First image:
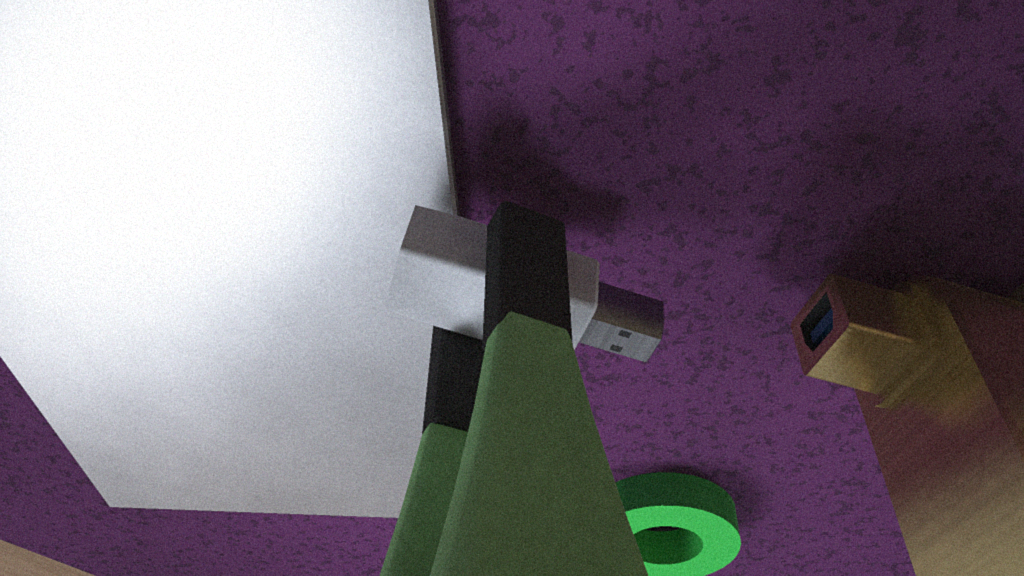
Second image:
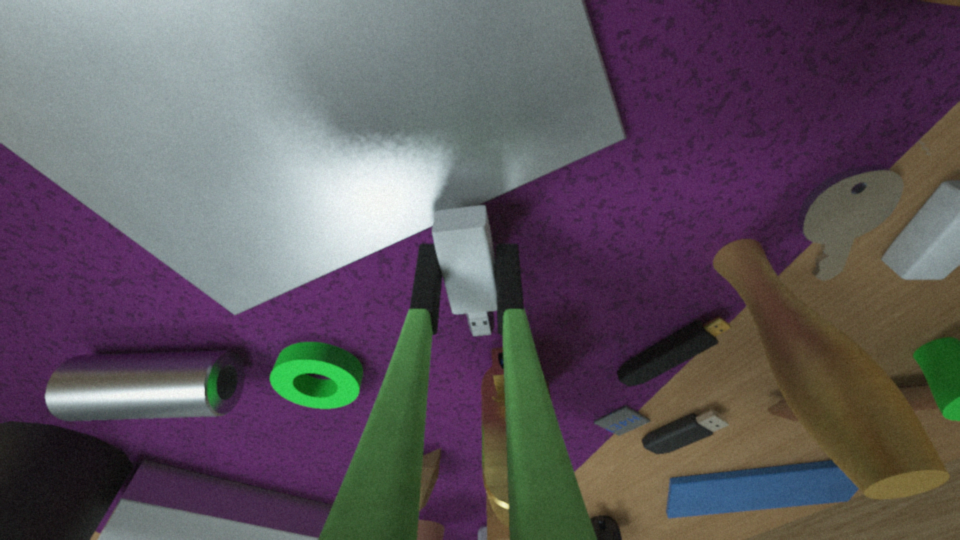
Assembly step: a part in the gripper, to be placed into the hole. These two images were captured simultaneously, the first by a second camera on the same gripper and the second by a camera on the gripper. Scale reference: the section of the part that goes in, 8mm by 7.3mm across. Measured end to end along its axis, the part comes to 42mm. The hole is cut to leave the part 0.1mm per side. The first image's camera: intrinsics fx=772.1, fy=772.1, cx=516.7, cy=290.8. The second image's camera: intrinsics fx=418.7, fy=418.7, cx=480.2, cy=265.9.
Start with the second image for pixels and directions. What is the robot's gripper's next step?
Tilt the part's back end 3° toward the viewer, pivoting on its tip. Move the part 6.8 mm to the right and 4.9 mm away from the viewer. Then guide it straight in.
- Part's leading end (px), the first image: (654, 334)
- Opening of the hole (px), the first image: (817, 324)
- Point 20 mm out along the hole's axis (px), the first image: (705, 293)
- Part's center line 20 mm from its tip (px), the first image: (534, 298)
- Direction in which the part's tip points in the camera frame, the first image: [0.95, 0.29, 0.12]
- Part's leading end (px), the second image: (482, 327)
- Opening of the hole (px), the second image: (509, 359)
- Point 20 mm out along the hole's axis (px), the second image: (502, 324)
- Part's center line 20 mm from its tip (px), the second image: (472, 280)
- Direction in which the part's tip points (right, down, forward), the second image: [0.15, 0.77, 0.62]
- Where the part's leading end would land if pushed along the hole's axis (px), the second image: (493, 374)
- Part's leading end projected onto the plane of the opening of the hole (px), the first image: (805, 373)
